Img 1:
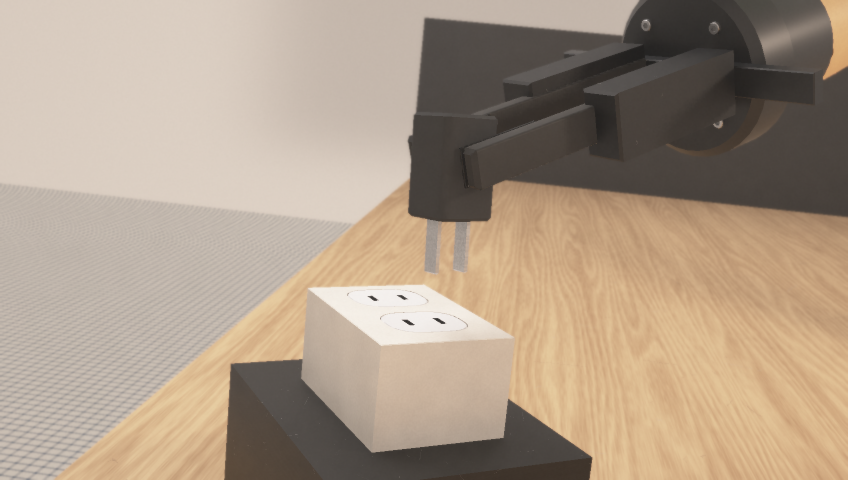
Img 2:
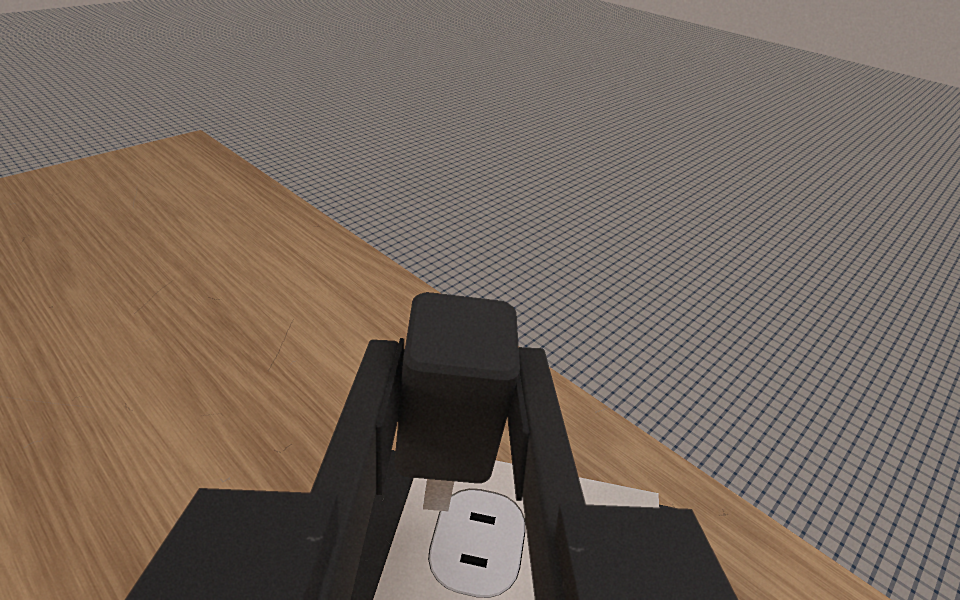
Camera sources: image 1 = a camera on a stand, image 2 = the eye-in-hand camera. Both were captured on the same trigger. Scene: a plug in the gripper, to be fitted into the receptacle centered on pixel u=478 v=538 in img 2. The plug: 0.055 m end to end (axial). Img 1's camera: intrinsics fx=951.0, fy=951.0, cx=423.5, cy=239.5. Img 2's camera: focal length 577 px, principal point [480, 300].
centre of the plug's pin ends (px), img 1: [445, 272]
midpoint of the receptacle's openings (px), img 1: [424, 321]
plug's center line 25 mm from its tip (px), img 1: [450, 200]
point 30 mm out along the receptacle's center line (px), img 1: [431, 241]
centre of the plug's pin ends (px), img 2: [437, 485]
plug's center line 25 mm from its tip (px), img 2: [447, 424]
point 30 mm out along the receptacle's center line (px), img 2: [486, 474]
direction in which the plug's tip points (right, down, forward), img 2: [-0.14, 0.76, 0.63]
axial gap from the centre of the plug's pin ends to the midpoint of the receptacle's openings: 21.5 mm
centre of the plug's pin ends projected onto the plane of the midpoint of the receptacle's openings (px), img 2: [435, 530]
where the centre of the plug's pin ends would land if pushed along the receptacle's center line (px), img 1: [439, 331]
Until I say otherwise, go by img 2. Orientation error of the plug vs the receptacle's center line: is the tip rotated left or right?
left
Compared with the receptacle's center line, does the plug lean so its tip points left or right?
left
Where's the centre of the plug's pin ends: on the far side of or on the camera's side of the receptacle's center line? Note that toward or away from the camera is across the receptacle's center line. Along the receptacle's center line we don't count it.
far side
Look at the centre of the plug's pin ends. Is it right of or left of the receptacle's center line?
left
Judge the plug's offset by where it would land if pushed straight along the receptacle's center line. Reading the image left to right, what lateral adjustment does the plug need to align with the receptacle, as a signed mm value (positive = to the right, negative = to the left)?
+12.0 mm
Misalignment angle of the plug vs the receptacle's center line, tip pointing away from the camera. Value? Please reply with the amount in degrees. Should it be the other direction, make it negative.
1
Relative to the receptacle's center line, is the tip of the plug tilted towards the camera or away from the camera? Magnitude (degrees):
1 degree away
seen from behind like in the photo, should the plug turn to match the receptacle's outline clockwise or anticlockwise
clockwise
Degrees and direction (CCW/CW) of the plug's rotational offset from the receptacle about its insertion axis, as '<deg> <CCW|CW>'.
11 CCW
